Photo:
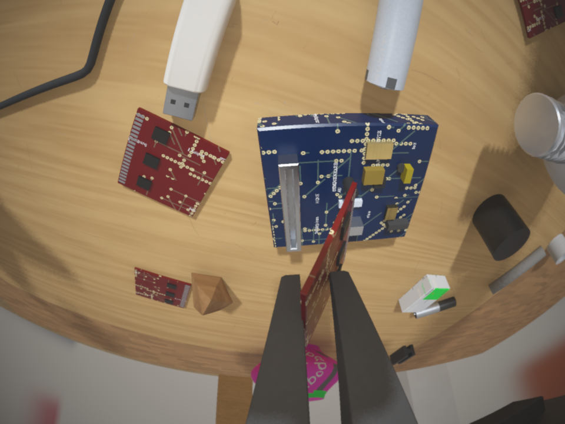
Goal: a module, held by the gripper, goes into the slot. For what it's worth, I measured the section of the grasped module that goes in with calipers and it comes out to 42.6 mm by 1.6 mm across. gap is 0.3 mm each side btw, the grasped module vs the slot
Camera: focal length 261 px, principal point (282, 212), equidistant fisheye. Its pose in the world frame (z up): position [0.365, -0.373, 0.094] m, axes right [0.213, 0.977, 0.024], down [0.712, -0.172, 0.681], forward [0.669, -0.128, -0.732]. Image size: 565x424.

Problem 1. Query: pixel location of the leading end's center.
(348, 226)
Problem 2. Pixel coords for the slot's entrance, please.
(291, 215)
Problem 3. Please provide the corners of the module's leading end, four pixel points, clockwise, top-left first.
(352, 181), (357, 183), (344, 259), (341, 258)
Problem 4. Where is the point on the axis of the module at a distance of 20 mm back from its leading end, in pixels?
(331, 268)
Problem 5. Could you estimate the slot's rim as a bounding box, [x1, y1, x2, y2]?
[285, 170, 296, 248]
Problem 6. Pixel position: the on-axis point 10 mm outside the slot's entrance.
(293, 233)
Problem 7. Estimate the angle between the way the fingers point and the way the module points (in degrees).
28
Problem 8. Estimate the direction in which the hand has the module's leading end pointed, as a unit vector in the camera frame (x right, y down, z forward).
[0.44, -0.65, 0.62]
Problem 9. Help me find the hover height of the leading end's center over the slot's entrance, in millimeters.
10.0
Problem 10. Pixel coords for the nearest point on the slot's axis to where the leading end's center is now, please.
(293, 233)
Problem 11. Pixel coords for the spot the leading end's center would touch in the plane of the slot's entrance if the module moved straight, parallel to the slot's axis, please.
(343, 208)
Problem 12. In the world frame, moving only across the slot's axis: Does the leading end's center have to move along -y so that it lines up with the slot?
yes
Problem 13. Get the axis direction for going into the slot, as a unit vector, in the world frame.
[0.00, 0.00, -1.00]
